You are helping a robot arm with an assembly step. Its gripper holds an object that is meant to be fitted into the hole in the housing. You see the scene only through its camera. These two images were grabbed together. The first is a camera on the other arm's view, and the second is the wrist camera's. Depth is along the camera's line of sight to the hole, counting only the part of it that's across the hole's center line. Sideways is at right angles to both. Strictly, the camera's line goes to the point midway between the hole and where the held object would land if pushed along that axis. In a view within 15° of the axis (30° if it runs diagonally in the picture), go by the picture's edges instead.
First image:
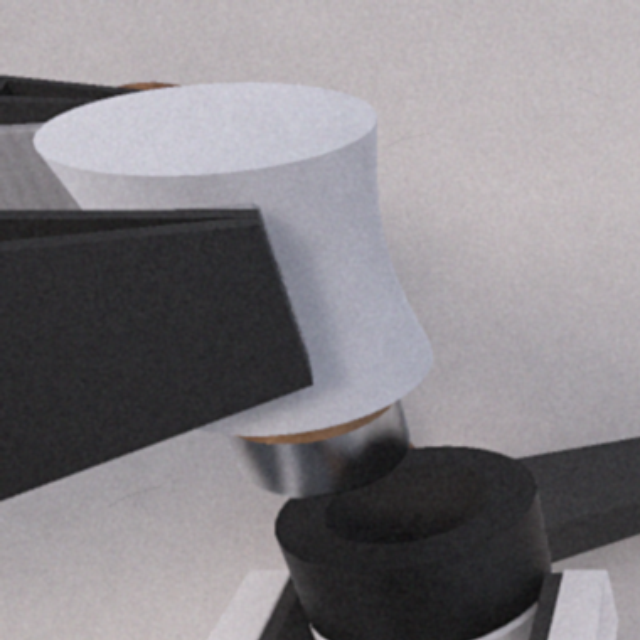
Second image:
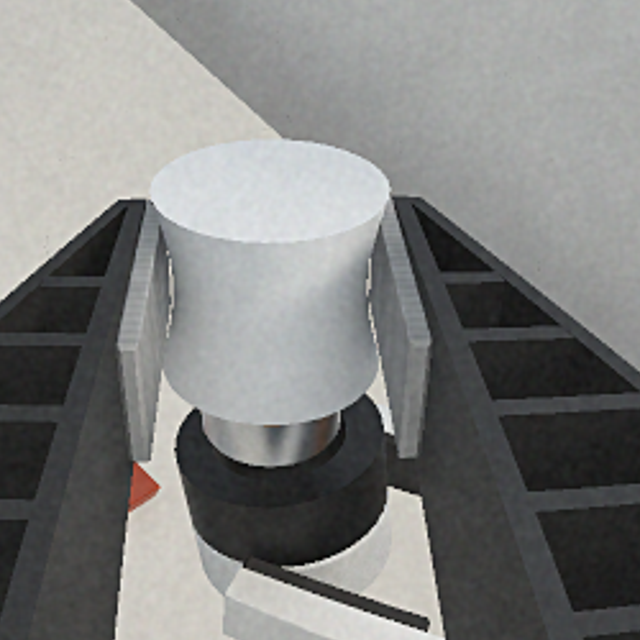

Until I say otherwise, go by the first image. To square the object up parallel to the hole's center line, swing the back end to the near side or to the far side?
far side
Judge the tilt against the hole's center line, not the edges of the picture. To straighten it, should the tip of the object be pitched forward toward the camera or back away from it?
The tip should be pitched forward toward the camera.
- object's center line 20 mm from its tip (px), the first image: (270, 284)
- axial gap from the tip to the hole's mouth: 7.8 mm
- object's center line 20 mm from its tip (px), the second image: (270, 295)
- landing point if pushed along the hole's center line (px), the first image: (348, 512)
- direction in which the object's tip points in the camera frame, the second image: [-0.01, 0.89, 0.46]
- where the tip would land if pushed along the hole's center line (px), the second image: (277, 466)
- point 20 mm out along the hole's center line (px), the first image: (364, 341)
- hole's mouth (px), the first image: (409, 501)
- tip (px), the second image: (271, 423)
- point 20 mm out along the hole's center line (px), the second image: (260, 318)
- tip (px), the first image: (328, 453)
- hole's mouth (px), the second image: (278, 433)
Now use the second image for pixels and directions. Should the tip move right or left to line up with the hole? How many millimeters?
right, 0.8 mm
